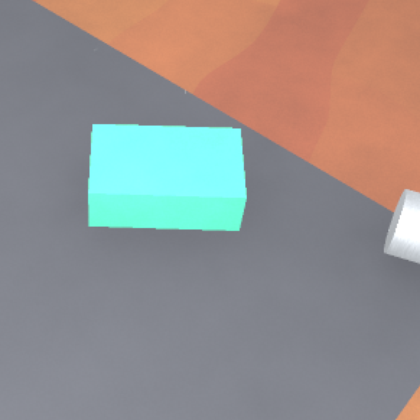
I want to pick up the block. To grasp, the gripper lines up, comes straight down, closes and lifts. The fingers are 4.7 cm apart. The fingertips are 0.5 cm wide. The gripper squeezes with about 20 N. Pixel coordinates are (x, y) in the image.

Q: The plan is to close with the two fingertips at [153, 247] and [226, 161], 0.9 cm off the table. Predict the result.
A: A finger hits the block on the way in.
